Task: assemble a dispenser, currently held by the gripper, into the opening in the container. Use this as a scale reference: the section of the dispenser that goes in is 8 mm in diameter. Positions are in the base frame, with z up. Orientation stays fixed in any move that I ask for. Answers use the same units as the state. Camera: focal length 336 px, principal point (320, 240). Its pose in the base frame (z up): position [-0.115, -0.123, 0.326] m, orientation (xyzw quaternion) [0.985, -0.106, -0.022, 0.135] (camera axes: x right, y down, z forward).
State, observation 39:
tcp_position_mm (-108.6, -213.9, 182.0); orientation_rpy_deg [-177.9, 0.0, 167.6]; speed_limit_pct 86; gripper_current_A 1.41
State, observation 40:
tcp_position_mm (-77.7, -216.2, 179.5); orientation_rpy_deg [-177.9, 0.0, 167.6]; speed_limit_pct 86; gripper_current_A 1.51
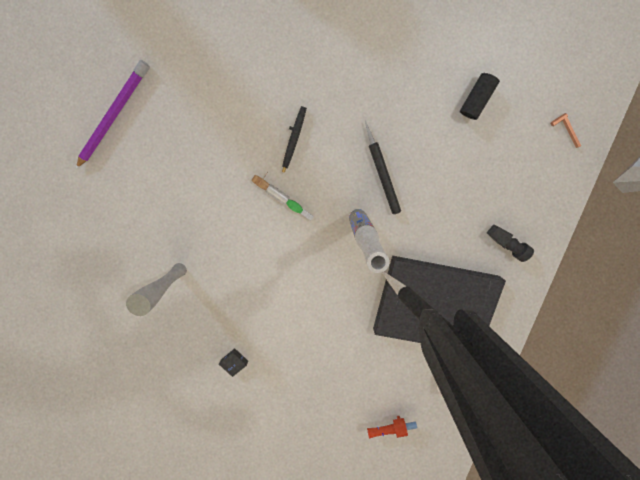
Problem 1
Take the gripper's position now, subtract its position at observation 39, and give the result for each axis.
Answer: (30.9, -2.3, -2.5)
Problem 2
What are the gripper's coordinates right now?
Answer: (-77.7, -216.2, 179.5)
